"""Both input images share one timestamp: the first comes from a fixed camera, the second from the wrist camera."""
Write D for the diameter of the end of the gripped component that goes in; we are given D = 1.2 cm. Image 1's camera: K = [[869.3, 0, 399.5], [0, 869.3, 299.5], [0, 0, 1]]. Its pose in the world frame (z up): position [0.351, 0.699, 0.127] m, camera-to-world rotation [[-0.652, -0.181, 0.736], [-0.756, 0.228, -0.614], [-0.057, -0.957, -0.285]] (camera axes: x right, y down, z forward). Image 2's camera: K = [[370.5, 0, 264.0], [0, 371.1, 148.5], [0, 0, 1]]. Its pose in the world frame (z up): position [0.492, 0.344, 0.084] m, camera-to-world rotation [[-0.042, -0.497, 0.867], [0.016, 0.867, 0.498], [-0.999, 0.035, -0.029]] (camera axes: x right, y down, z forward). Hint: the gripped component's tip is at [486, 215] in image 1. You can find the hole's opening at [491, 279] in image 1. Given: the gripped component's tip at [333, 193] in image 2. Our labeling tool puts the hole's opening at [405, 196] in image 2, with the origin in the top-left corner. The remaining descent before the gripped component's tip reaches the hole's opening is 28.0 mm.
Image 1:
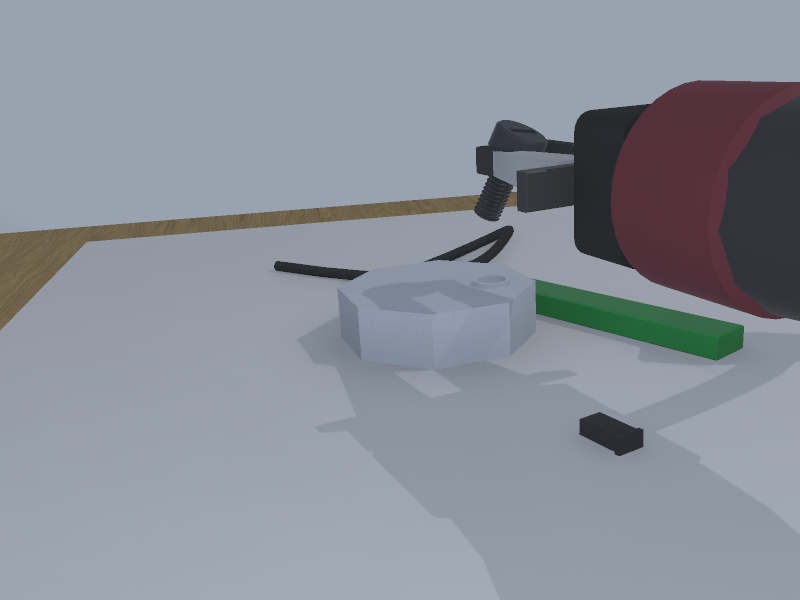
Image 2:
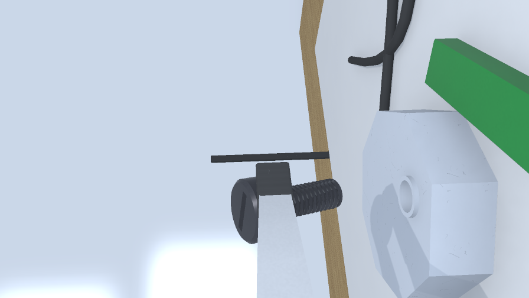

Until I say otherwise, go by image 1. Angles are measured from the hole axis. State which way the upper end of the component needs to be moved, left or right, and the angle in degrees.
Left, 24 degrees
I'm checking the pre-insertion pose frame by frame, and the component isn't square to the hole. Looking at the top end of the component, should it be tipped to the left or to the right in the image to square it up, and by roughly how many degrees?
To the left, about 24°
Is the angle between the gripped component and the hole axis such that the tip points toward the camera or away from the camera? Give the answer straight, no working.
away
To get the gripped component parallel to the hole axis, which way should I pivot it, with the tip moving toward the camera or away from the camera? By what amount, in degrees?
toward, 12 degrees
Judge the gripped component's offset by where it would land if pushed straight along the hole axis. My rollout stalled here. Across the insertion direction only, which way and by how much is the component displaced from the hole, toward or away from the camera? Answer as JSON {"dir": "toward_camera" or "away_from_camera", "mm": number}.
{"dir": "away_from_camera", "mm": 2.6}
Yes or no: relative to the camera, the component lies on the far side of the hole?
Yes
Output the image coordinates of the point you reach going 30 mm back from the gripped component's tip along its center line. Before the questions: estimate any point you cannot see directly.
[513, 152]
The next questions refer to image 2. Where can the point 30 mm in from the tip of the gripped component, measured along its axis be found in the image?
[267, 206]
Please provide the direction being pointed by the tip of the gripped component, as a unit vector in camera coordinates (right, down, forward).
[0.88, -0.11, 0.46]
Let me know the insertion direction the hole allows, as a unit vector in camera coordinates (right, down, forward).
[1.00, -0.03, 0.03]
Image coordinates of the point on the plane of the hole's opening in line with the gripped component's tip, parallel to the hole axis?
[403, 190]
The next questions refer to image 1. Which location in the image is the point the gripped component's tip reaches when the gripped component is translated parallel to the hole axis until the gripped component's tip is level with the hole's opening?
[487, 277]
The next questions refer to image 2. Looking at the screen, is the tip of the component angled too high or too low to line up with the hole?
Too high
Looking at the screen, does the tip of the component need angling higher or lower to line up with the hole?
Lower
